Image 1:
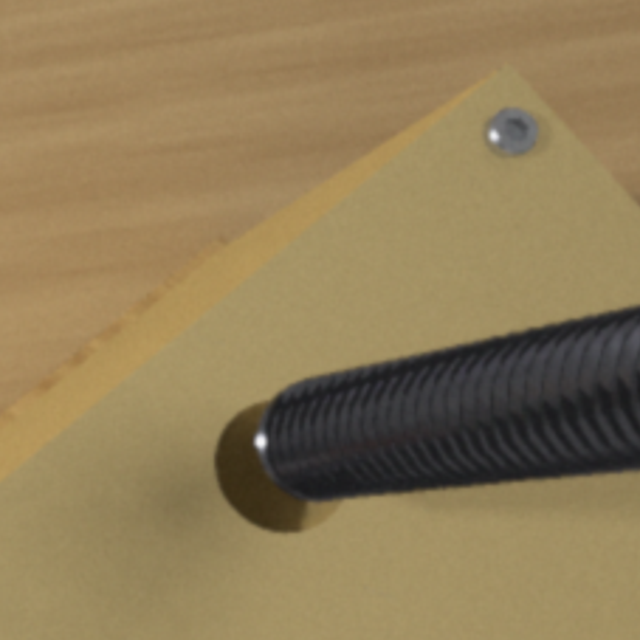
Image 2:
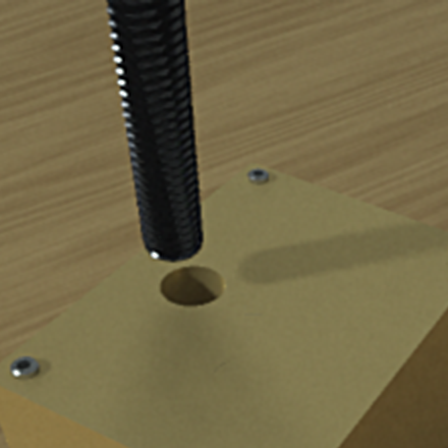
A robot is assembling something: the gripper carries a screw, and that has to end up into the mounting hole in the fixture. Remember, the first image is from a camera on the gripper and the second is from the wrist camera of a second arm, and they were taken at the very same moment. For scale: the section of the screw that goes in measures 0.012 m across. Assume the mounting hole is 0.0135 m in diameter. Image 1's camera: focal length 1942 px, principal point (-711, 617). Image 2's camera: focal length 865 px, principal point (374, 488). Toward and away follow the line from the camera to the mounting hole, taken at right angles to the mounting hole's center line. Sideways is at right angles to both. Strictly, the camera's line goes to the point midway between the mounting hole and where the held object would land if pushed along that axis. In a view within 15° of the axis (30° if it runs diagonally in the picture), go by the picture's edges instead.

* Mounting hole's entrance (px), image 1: (281, 466)
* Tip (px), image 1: (315, 439)
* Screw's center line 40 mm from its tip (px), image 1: (615, 392)
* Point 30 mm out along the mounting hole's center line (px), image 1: (472, 390)
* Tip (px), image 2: (173, 242)
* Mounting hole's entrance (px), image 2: (192, 285)
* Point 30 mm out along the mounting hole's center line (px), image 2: (175, 150)
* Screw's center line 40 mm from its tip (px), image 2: (151, 49)
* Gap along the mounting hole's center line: 11.0 mm
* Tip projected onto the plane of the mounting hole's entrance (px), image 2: (179, 287)
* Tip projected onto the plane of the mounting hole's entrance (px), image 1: (255, 464)

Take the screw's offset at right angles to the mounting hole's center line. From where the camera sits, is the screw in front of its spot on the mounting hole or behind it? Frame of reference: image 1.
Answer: in front

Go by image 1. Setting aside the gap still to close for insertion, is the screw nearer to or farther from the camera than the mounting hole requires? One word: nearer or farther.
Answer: nearer

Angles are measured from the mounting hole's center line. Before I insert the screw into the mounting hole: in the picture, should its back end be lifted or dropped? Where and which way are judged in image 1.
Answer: Lifted

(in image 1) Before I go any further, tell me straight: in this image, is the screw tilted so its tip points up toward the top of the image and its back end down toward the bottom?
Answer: Yes

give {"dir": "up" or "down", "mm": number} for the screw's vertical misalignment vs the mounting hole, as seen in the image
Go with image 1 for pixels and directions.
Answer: {"dir": "up", "mm": 1.1}

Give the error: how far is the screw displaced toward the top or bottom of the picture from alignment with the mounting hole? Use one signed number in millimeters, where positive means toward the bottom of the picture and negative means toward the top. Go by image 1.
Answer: -1.1 mm

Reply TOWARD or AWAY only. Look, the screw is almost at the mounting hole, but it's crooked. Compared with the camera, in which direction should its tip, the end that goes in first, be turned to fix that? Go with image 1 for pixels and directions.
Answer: TOWARD

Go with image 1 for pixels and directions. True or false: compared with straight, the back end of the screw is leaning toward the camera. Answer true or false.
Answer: true
